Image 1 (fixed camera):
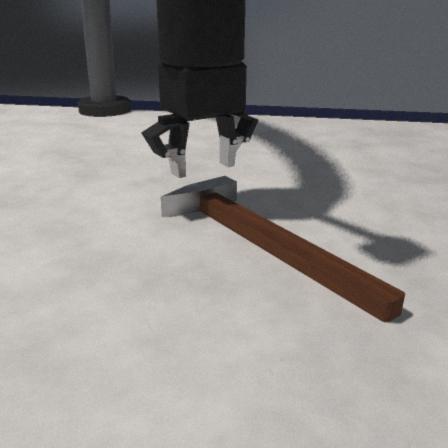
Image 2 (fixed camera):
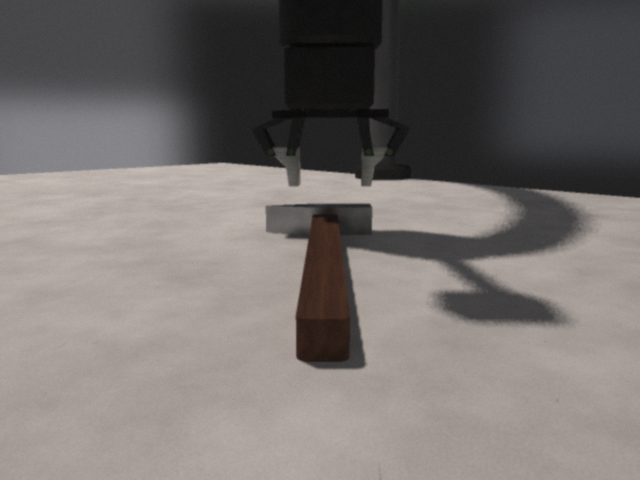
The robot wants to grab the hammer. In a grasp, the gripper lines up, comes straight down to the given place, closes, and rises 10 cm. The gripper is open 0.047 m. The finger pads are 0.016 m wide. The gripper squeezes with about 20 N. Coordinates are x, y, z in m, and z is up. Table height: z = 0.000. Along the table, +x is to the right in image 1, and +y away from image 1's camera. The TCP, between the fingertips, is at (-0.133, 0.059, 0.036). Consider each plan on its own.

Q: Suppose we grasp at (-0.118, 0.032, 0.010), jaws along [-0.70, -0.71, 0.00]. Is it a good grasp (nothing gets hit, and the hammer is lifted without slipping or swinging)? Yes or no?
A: Yes

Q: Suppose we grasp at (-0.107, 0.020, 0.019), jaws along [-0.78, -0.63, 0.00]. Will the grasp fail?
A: Yes.

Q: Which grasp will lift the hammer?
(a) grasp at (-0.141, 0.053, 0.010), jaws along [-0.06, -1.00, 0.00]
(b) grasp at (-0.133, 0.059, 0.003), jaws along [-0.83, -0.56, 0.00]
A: (a)

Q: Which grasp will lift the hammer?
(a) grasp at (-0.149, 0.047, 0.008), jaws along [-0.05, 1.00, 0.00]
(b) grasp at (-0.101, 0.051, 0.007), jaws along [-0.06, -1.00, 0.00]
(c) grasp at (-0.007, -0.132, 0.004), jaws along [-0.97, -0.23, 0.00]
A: (a)

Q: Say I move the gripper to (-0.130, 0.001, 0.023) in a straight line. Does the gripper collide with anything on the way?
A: No.

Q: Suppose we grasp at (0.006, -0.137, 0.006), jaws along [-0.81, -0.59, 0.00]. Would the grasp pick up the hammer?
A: No
